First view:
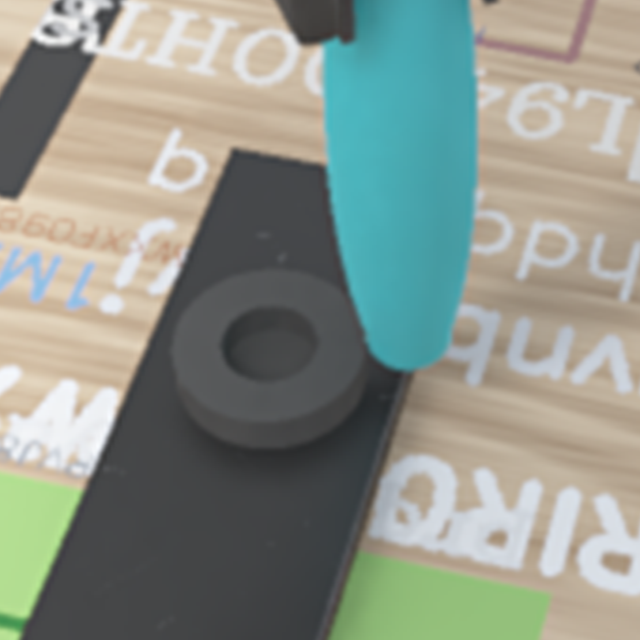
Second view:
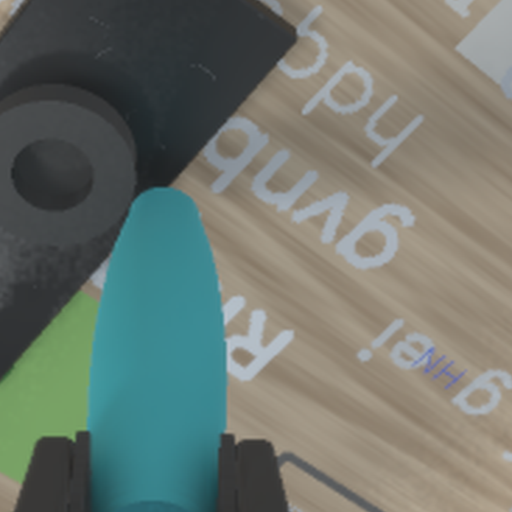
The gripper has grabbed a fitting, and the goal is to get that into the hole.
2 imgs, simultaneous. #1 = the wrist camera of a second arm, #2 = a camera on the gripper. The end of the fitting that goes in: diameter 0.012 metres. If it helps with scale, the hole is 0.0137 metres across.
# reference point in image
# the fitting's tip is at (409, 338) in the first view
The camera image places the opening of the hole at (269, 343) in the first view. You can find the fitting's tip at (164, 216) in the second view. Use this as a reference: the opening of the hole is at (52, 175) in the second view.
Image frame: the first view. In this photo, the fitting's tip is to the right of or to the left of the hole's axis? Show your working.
Tip at (409, 338), hole at (269, 343)
Gap along the axis ≈ 0.5 mm
Pushed straight in, it lands at (409, 340)
Its miss has a component of 140.3 px to the right
Scale that way ≈ 7.09 px/mm
Offset = 140.3 / 7.09 = 19.8 mm
Answer: Right
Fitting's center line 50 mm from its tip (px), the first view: (400, 84)
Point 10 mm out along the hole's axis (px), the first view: (263, 298)
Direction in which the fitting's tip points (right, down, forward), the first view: [-0.04, 0.59, 0.80]
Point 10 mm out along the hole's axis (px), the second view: (47, 205)
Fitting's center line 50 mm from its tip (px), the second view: (157, 404)
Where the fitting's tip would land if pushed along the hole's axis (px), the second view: (164, 215)
